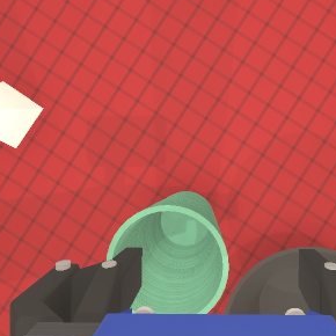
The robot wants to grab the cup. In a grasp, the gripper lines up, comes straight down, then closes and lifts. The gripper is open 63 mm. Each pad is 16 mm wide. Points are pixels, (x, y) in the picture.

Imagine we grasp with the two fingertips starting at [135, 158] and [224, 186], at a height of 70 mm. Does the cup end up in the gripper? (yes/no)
no
